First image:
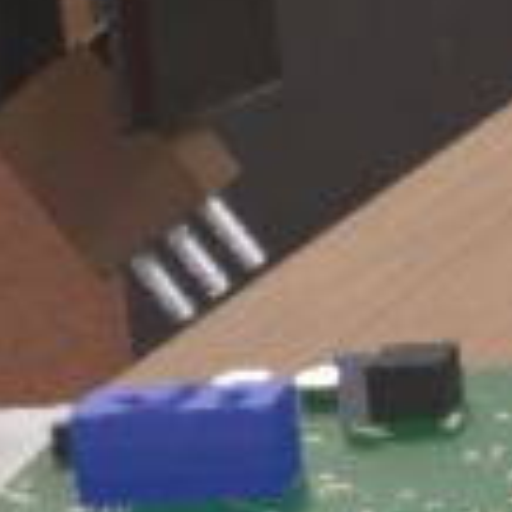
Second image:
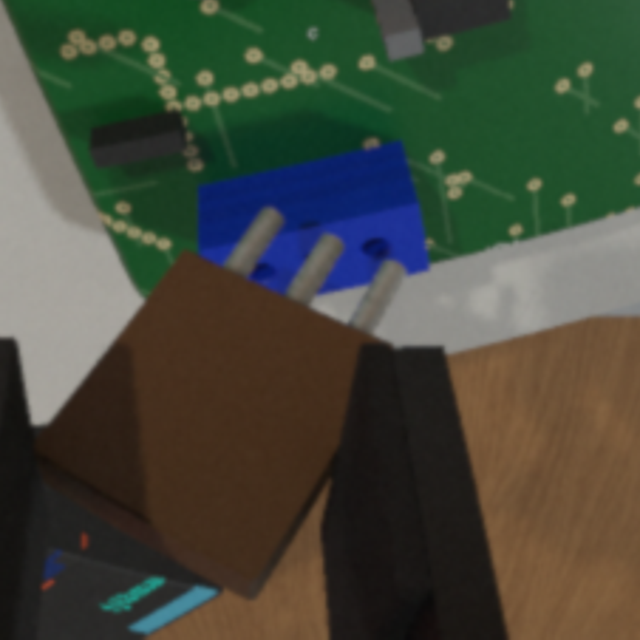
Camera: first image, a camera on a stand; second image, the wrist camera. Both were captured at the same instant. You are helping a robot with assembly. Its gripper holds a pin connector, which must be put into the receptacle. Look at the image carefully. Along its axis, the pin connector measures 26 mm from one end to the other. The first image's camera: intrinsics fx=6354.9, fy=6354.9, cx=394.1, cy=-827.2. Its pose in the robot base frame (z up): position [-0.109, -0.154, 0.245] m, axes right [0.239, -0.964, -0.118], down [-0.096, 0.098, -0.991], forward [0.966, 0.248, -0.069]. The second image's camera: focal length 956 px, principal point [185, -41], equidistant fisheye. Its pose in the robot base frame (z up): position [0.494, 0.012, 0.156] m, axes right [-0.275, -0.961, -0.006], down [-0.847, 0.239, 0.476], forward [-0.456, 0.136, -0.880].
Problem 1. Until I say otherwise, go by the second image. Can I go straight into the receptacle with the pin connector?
No. Swing the pin connector's back end 33 deg to the right and 4 deg nearer to the camera, pivoting on its leading end. Turn it 16 deg anticlockwise, as seen from its back end. Shift the pin connector 1.4 mm to the left and 9.6 mm further from the camera. Then slide it straight in.

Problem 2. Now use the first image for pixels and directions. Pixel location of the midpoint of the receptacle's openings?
[180, 397]

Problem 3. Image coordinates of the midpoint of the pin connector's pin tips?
[222, 290]

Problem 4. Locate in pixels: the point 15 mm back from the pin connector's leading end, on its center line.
[119, 162]

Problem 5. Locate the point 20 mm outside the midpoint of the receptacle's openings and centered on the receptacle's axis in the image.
[154, 181]

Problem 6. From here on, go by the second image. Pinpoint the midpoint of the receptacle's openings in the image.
[317, 262]

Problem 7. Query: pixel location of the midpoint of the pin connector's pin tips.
[332, 242]

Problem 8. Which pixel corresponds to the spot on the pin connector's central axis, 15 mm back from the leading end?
[230, 400]

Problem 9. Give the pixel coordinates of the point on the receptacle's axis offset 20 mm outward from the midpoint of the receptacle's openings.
[343, 456]

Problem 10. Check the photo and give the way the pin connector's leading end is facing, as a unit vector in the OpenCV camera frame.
[0.53, -0.54, 0.65]

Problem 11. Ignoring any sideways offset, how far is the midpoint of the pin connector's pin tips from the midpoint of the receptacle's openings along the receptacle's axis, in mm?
7.2 mm

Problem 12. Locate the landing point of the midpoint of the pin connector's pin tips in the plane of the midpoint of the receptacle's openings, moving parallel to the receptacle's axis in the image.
[322, 179]

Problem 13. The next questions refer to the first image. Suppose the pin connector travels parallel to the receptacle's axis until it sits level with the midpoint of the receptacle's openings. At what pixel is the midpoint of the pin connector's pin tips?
[231, 367]

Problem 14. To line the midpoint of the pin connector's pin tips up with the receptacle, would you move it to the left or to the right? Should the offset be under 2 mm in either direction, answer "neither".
left

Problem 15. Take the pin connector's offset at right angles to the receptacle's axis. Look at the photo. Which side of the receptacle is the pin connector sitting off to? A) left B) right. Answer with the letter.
B

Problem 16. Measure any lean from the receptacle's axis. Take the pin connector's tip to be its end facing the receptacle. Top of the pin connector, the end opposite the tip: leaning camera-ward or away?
Away

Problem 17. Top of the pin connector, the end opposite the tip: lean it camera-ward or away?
Camera-ward

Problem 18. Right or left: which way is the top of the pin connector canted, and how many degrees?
Left, 32 degrees

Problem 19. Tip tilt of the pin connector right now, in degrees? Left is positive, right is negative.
-32°
